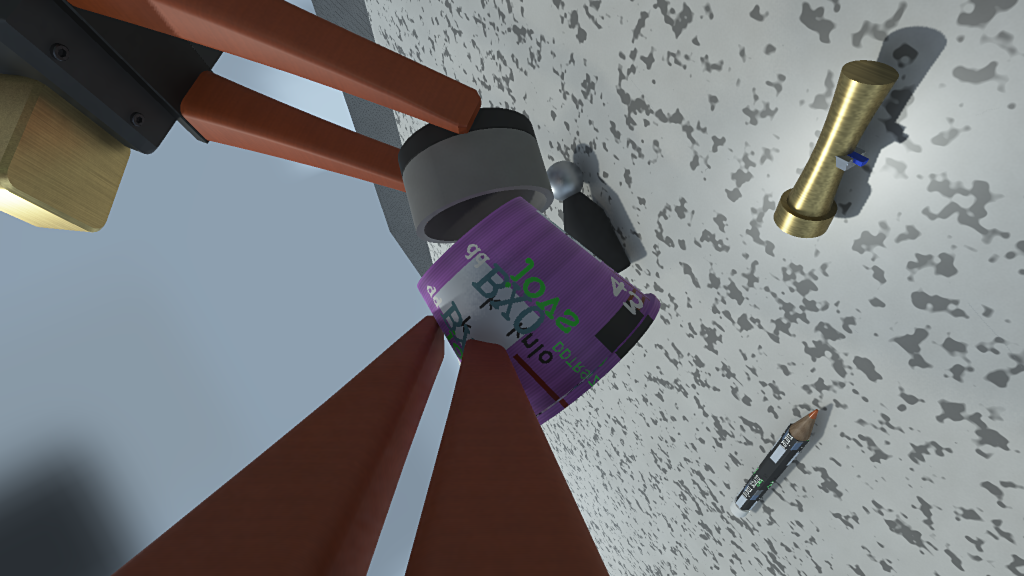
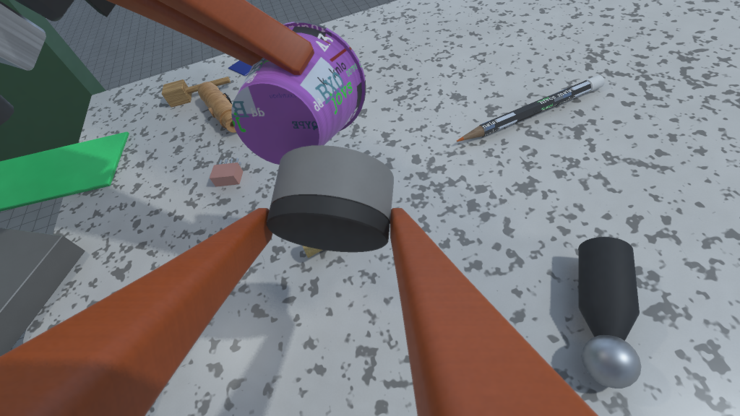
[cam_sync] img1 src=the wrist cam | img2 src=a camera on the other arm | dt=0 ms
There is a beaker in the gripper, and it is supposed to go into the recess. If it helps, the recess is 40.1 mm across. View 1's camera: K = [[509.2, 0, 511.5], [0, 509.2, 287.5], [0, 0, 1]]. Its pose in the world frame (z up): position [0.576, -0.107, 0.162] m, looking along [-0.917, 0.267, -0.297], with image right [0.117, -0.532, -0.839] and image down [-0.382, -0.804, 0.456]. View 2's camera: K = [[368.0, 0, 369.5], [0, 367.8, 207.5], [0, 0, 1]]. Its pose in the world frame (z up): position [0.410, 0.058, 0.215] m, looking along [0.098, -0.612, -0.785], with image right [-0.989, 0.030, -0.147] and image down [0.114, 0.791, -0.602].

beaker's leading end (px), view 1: (470, 243)
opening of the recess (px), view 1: (486, 217)
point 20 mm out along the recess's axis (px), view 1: (502, 276)
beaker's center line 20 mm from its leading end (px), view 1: (519, 300)
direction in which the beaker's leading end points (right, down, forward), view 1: [-0.65, -0.76, 0.01]
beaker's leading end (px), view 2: (275, 127)
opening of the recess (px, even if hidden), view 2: (337, 175)
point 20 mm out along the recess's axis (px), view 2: (343, 132)
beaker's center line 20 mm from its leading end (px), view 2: (293, 104)
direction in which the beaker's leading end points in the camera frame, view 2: [-0.20, 0.66, -0.72]
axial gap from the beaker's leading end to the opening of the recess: 14 mm
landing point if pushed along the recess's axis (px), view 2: (267, 159)
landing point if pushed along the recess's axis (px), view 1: (456, 193)
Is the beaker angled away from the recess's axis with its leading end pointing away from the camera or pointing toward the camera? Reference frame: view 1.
toward
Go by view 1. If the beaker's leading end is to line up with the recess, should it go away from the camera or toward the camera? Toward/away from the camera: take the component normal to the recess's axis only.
away
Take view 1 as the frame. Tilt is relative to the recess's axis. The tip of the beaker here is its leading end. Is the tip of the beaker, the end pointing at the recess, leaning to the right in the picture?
No
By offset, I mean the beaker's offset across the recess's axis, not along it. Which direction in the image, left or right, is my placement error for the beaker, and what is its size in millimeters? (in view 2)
Left, 27 mm
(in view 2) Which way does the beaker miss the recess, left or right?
left
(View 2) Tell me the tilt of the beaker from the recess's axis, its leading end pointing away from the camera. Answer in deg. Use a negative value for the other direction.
-24
